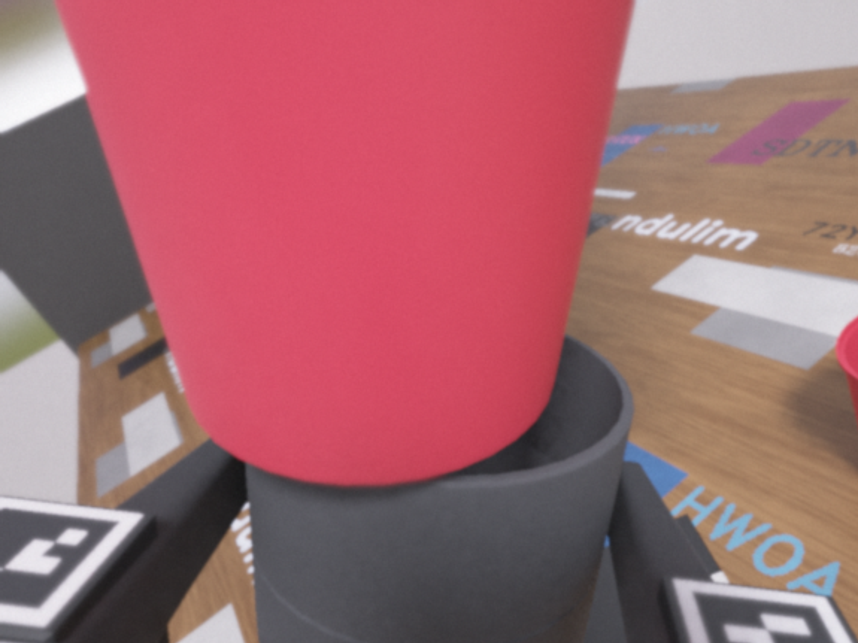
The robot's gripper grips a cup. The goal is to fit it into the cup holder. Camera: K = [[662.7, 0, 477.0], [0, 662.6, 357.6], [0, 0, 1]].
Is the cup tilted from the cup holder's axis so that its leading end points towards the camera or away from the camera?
Away
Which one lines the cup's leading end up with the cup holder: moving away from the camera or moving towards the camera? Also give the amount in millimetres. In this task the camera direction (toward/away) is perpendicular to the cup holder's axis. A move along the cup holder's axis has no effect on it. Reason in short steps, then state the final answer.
Leading end at (376, 357), cup holder at (442, 370)
Gap along the axis ≈ 4.9 mm
Pushed straight in, it lands at (375, 393)
Its miss has a component of 26.2 px towards the camera
Scale that way ≈ 3.57 px/mm
Offset = 26.2 / 3.57 = 7.3 mm
So: 7.3 mm away
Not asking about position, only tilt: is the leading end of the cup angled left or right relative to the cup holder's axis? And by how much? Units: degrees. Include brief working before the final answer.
Leading end at (376, 357)
30 mm back along its center line: (365, 94)
If it were straight, that would be at (384, 88)
The difference has a component of 15.9 px left
At about 10.37 px/mm, that's 15.9 / 10.37 = 1.5 mm
Its back end leans asin(1.5 / 30) = 3° that way, so its leading end points right
So: 3° right
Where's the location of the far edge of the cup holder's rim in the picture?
(439, 306)
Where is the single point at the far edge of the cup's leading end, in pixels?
(386, 276)
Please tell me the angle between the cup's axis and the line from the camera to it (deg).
56
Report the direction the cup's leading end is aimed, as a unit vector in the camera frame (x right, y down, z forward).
[-0.05, 0.83, 0.56]
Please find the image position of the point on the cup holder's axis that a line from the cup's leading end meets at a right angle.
(444, 336)
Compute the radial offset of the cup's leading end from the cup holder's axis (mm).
11.1
